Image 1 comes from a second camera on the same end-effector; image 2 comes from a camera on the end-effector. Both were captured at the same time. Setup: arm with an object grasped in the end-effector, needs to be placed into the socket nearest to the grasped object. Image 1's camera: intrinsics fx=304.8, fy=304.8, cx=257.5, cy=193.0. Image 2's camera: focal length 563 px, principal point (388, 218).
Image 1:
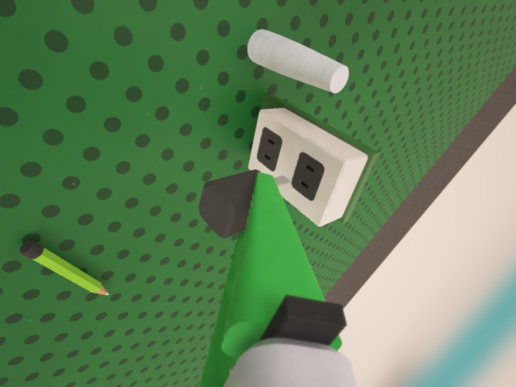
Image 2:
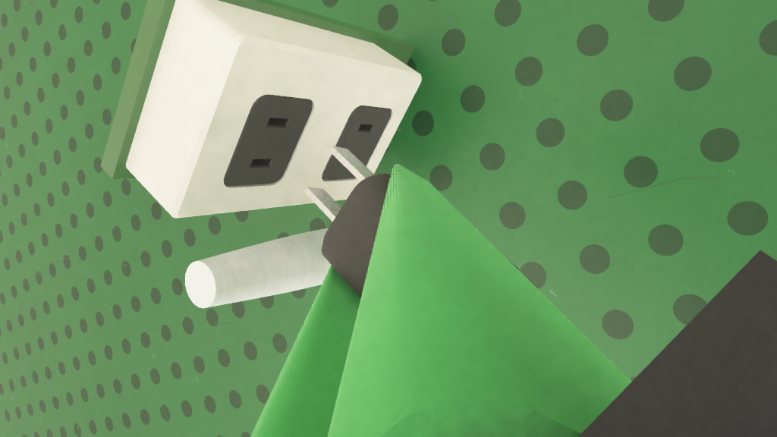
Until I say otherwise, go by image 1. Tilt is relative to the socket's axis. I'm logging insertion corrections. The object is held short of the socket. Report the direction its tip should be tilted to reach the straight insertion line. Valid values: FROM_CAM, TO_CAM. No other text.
TO_CAM

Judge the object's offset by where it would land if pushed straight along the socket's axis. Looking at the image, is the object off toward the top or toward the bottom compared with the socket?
It's off toward the bottom of the image.

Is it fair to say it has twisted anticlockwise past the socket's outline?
No

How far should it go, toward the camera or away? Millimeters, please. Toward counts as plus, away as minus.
+3.6 mm

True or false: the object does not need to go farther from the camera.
True

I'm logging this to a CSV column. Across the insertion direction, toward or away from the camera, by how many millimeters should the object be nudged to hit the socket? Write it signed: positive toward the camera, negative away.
3.6

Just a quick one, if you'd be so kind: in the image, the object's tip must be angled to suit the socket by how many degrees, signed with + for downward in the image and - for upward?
+1.7°

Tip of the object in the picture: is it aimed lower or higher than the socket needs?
higher
